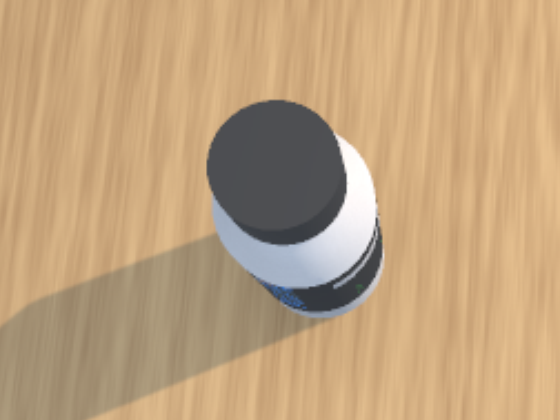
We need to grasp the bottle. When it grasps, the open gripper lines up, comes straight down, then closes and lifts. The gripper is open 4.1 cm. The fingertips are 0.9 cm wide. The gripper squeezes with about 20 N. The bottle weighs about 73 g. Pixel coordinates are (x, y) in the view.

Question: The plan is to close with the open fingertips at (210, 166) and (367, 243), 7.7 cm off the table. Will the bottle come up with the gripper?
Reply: Yes
